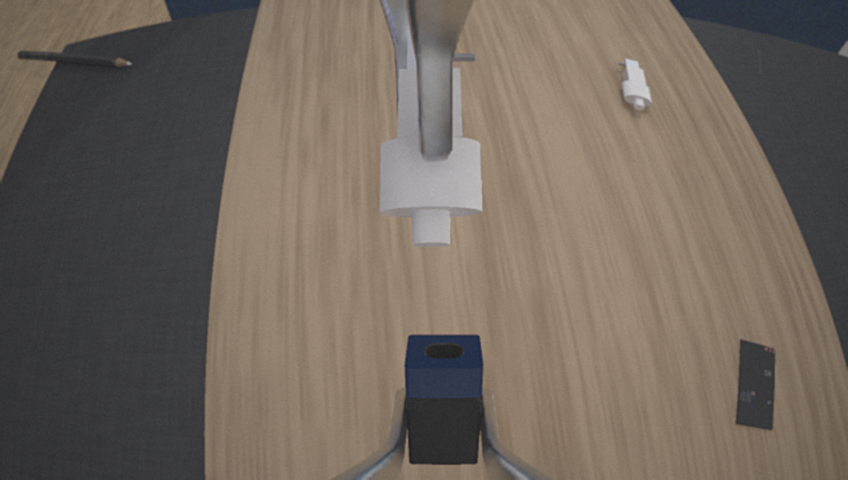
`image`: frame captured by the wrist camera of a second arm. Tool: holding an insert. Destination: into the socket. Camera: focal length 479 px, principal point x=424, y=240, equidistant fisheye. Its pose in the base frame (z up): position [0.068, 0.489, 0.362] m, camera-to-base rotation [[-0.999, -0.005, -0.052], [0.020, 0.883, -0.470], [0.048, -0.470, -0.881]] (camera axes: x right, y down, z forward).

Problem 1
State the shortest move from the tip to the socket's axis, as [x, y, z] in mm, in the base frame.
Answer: [-2.3, 0.3, 0.4]
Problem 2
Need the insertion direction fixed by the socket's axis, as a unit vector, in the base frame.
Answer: [-0.04, 0.68, -0.73]
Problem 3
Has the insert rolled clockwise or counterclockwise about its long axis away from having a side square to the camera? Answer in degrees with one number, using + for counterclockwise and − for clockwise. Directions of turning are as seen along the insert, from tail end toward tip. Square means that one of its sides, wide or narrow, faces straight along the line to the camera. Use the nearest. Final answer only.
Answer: -1.1
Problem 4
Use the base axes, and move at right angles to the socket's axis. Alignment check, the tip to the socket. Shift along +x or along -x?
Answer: -x
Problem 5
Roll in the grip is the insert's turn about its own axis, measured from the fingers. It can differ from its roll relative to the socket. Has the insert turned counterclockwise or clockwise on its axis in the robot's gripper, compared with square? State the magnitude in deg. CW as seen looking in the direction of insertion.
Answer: clockwise, 18.1°
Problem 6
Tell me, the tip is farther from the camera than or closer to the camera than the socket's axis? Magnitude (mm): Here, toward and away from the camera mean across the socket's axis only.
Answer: farther, 0.3 mm
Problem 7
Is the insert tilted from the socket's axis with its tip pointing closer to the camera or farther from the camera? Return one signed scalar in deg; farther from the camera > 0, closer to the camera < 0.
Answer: -29.9
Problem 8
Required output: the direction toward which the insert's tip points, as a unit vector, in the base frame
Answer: [0.00, 0.96, -0.29]
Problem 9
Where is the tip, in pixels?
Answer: x=431, y=244
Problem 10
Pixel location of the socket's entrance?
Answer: x=444, y=350
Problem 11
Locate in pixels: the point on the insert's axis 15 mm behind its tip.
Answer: x=430, y=168
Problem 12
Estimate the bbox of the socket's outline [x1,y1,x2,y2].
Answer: [425, 343, 463, 357]
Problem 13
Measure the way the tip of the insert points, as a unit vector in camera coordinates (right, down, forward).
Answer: [0.00, 0.98, -0.19]
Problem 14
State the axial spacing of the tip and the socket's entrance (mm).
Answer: 22.8 mm
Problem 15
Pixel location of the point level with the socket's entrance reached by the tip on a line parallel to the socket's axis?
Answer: x=432, y=349
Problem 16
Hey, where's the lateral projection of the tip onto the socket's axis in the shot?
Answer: x=443, y=245
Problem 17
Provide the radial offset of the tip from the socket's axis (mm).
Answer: 2.4 mm
